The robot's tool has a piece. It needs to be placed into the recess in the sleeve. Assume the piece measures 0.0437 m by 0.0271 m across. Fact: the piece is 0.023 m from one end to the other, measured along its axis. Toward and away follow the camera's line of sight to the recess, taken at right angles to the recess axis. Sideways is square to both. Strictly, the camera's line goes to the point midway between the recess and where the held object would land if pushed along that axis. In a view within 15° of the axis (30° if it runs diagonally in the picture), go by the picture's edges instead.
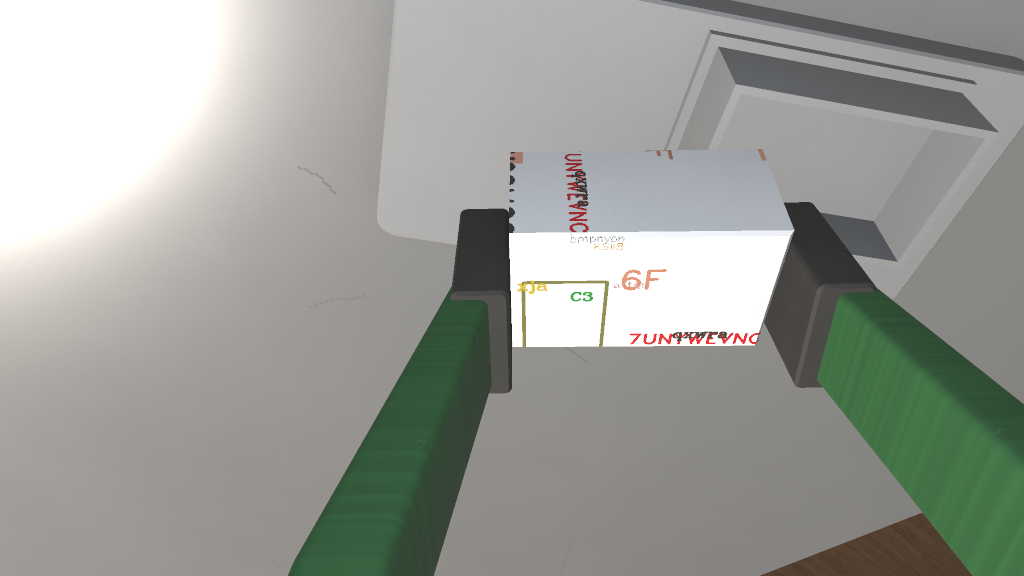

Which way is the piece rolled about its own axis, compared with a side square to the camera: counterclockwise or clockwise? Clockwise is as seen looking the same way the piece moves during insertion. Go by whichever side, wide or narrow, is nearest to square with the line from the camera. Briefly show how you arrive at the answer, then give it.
Across its leading end, its midline runs from x=515, y=210 to x=742, y=207
Square to the camera, that would run from x=518, y=228 to x=744, y=188
So it's rolled about 12° clockwise
Final answer: clockwise
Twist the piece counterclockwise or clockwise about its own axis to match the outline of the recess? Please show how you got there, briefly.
Across its leading end, its midline runs from x=515, y=210 to x=742, y=207
Matched to the recess, that would run from x=517, y=191 to x=735, y=226
So it's rolled about 12° counterclockwise
Final answer: clockwise
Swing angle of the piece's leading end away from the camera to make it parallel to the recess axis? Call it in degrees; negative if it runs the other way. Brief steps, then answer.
Leading end at x=628, y=209
20 mm back along its center line: x=640, y=284
If it were straight, that would be at x=642, y=280
The difference has a component of 3.5 px away from the camera
At about 4.44 px/mm, that's 3.5 / 4.44 = 0.8 mm
Its back end leans asin(0.8 / 20) = 2° that way, so its leading end points towards the camera
Final answer: 2
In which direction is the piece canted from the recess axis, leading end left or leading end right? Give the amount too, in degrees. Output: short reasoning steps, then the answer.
Leading end at x=628, y=209
20 mm back along its center line: x=640, y=284
If it were straight, that would be at x=642, y=280
The difference has a component of 3.5 px left
At about 5.97 px/mm, that's 3.5 / 5.97 = 0.6 mm
Its back end leans asin(0.6 / 20) = 2° that way, so its leading end points right
Final answer: right, 2°
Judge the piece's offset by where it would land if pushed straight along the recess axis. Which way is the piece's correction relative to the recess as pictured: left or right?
Right
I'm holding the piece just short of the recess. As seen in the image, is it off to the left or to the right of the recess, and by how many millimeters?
To the left, 34.5 mm
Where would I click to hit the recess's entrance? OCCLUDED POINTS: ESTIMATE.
x=826, y=185
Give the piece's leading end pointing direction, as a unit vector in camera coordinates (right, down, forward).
[0.01, -0.71, 0.70]
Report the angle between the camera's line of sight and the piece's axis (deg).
40°
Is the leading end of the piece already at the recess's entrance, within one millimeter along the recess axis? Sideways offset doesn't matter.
yes
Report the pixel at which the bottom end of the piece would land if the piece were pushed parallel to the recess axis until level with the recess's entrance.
x=627, y=205
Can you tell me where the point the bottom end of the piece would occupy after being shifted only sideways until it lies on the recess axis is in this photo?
x=828, y=188
